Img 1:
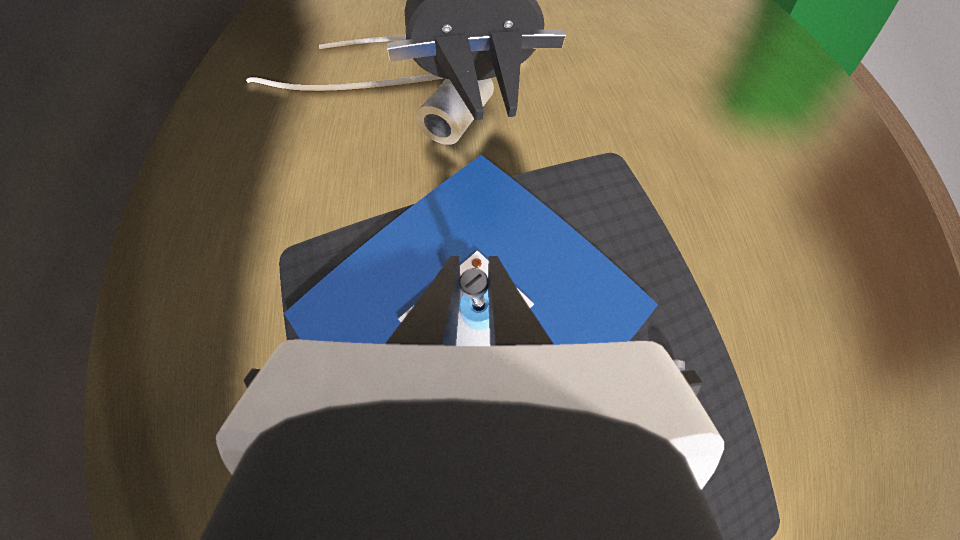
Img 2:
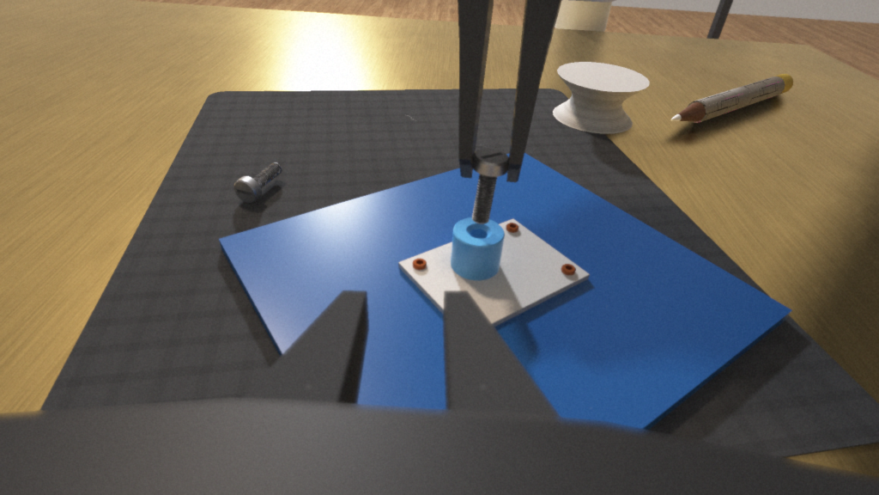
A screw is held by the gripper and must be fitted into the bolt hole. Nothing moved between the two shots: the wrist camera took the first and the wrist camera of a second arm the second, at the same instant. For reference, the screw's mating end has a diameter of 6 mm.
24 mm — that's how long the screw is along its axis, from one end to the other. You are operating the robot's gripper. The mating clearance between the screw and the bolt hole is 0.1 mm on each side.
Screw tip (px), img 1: (478, 300)
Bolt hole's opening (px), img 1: (478, 303)
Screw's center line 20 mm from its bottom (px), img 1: (474, 284)
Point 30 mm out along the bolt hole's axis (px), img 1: (476, 279)
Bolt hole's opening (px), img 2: (479, 230)
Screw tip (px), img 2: (480, 219)
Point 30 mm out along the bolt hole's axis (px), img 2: (488, 151)
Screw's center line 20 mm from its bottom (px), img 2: (489, 167)
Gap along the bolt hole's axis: 0.5 cm
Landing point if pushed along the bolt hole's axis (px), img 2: (478, 230)
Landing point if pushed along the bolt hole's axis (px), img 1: (478, 303)
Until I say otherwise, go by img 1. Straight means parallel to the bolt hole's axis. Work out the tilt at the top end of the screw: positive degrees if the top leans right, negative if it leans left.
-3°
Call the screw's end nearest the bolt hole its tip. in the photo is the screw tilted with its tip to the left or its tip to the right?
right
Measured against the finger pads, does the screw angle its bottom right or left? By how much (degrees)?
Right, 4 degrees
